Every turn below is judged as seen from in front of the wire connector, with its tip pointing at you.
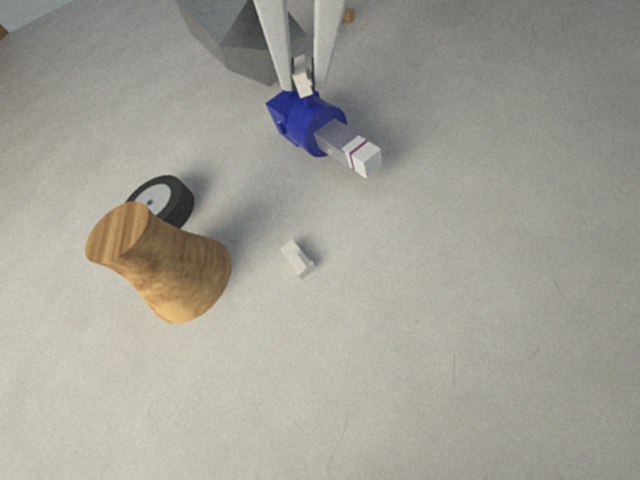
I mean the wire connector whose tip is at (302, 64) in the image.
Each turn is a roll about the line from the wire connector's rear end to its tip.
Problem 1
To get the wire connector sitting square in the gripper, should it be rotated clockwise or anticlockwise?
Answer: Anticlockwise

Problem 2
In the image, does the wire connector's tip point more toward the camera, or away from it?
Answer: Away
